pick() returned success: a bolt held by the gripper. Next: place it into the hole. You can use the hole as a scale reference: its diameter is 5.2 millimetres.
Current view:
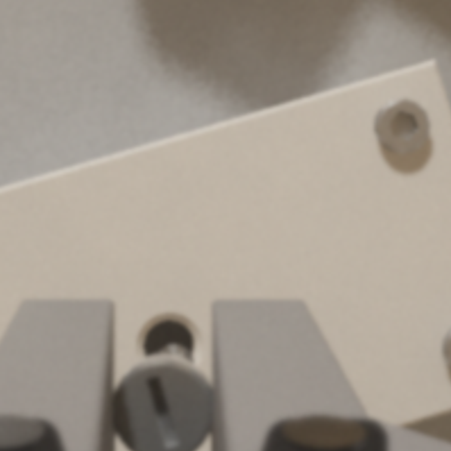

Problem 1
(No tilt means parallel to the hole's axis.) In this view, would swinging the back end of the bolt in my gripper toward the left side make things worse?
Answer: Yes

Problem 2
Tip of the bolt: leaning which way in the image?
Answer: Right

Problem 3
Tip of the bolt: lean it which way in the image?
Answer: Left

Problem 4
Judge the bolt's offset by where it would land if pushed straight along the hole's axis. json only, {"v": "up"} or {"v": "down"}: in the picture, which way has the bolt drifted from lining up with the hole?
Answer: {"v": "down"}
